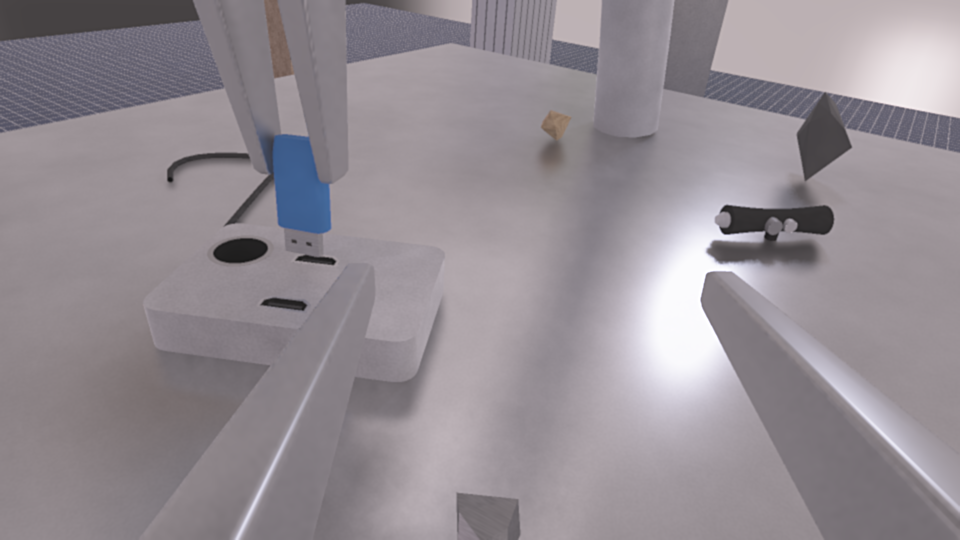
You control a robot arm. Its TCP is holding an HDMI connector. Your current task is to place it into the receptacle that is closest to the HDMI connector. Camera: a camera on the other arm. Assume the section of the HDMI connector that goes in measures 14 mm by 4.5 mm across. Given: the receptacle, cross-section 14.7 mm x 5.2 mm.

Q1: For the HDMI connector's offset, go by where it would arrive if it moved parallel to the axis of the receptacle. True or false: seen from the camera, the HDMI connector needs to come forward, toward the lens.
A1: False
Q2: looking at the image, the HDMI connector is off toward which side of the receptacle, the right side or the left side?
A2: the left side
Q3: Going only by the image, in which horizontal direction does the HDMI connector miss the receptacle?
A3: Leftward
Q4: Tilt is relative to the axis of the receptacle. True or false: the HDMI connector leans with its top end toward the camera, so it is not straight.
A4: False
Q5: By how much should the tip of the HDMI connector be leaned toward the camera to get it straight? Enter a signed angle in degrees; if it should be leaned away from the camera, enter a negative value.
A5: -10°
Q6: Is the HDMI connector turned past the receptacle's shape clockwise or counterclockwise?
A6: clockwise
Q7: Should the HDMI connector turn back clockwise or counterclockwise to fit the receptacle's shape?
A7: counterclockwise
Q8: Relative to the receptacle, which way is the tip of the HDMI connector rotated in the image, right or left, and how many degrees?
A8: Left, 2 degrees
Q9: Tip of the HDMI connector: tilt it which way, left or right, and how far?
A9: 2° to the right
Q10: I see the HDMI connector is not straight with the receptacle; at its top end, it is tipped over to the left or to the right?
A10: It is tipped to the right.
